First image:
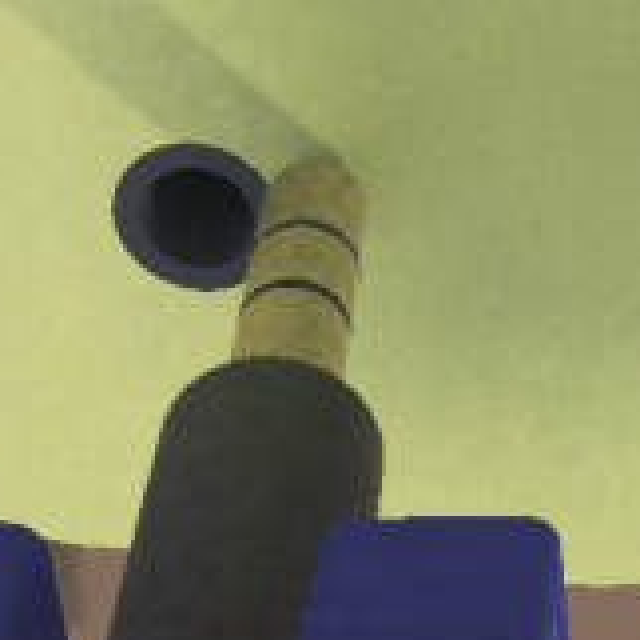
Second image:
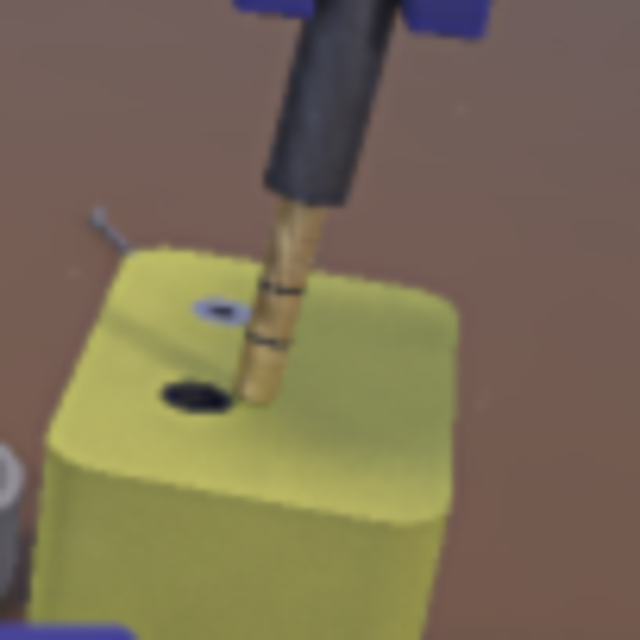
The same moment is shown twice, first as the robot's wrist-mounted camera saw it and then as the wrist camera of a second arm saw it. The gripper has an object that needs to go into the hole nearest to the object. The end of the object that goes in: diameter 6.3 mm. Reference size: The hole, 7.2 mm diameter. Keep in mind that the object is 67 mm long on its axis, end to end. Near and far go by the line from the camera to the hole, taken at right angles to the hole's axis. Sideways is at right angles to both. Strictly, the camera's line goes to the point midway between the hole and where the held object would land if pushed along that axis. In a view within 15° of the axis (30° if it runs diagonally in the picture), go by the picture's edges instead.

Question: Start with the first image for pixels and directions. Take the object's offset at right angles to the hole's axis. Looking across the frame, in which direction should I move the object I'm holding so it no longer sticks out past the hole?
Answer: To the left.
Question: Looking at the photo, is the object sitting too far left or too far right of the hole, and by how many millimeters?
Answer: Too far right, 6.5 mm
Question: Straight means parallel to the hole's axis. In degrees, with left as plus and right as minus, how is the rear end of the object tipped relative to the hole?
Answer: -3°
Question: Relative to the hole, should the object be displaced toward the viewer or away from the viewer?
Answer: Away from the viewer
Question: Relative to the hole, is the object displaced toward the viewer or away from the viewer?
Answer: Toward the viewer
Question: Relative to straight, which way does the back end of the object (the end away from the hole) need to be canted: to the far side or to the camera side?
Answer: Far side
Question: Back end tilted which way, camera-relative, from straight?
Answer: Toward the camera.
